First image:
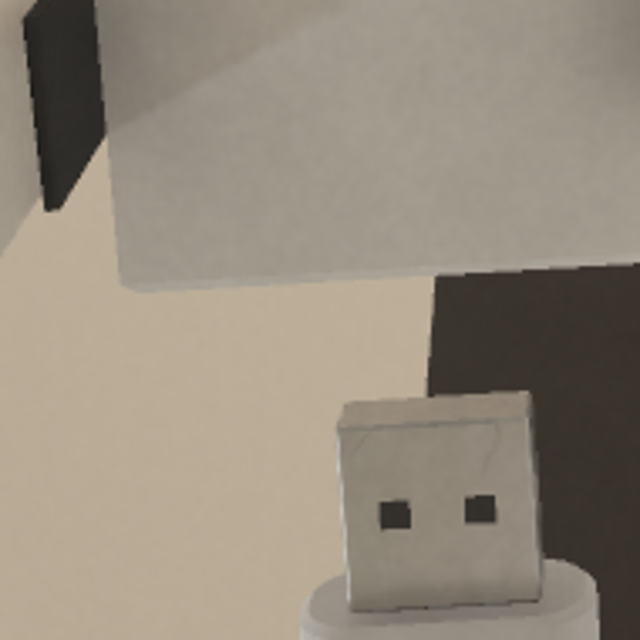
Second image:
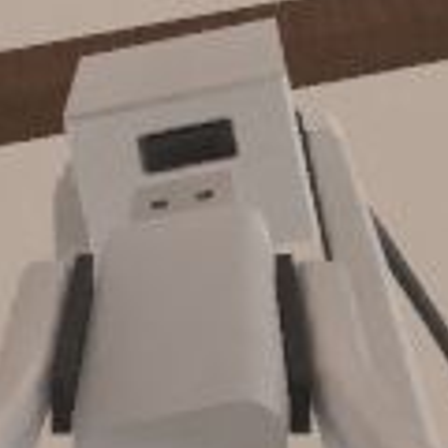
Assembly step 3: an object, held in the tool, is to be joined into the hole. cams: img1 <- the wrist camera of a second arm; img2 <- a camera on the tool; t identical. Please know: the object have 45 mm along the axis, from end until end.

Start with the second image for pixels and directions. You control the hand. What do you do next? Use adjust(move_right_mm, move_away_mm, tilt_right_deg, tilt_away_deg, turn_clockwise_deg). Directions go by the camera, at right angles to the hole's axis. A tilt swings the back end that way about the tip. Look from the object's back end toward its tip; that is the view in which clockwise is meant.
adjust(0.0, -0.1, 0, 0, 0)
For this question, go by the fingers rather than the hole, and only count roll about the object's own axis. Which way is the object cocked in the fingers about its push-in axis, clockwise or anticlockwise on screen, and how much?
anticlockwise, 12°
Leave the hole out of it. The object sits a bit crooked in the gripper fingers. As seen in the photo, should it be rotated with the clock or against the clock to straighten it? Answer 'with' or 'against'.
with
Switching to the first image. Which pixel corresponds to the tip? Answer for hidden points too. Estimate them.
x=434, y=408
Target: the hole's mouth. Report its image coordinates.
x=419, y=193
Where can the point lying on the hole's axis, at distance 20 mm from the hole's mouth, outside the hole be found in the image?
x=441, y=503
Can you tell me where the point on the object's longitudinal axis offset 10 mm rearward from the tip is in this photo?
x=445, y=562
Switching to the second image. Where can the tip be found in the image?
x=186, y=195
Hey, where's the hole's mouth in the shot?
x=187, y=146
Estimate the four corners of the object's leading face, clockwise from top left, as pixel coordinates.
x=133, y=187, x=231, y=167, x=238, y=203, x=141, y=223
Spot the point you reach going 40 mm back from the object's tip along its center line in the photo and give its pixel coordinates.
x=181, y=417
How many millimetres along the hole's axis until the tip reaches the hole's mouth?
13.8 mm
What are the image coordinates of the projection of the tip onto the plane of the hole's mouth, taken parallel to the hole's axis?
x=187, y=146
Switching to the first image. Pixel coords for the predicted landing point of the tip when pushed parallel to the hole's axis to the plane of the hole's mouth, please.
x=418, y=193
